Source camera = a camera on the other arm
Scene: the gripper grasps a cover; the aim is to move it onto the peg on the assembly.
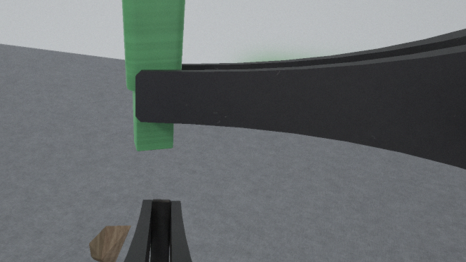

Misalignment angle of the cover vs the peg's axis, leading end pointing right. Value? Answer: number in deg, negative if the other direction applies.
1

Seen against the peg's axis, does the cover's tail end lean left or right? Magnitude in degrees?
1° left

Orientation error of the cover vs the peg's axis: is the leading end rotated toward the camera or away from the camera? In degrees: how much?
17° away

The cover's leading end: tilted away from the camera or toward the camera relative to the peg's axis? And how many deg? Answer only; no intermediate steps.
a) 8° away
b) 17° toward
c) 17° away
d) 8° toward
c

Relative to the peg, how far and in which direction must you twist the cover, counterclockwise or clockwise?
Twist it 13° clockwise.

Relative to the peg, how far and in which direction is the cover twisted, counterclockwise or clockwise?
It's twisted 13° counterclockwise.

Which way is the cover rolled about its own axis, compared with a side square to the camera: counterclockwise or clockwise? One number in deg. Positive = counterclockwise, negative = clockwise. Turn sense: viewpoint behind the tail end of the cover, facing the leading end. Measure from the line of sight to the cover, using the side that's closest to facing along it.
10

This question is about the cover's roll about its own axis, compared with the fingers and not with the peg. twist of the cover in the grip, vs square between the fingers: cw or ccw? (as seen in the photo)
ccw

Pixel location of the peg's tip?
(161, 199)

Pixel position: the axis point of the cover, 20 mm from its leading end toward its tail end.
(153, 92)

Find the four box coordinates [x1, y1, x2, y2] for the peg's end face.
[153, 198, 170, 200]

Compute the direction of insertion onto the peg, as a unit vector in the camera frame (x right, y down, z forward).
[-0.02, 0.95, 0.30]

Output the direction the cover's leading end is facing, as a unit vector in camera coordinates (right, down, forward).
[0.01, 0.83, 0.56]

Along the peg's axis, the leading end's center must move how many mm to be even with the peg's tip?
21.5 mm

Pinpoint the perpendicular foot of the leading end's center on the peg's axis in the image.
(163, 144)
